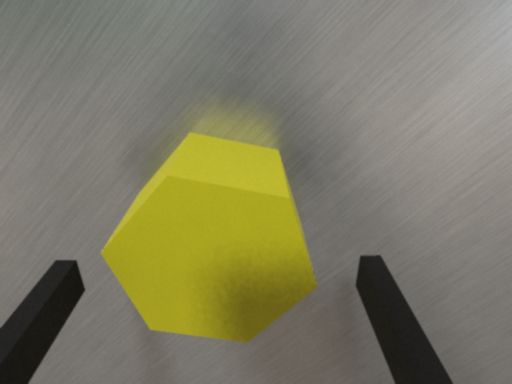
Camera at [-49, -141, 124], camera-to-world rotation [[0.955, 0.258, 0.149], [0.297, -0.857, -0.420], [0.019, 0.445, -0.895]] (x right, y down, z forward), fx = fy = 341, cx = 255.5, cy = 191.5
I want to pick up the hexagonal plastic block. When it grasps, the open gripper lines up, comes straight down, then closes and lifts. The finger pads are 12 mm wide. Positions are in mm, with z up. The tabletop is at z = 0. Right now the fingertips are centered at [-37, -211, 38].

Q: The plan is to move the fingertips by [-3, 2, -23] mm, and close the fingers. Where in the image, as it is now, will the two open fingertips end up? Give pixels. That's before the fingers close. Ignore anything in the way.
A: [101, 227] and [334, 224]

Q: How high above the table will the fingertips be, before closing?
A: 15 mm

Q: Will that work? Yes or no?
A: Yes

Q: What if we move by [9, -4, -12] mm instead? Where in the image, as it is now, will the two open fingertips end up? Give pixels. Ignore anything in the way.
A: [121, 265] and [364, 262]
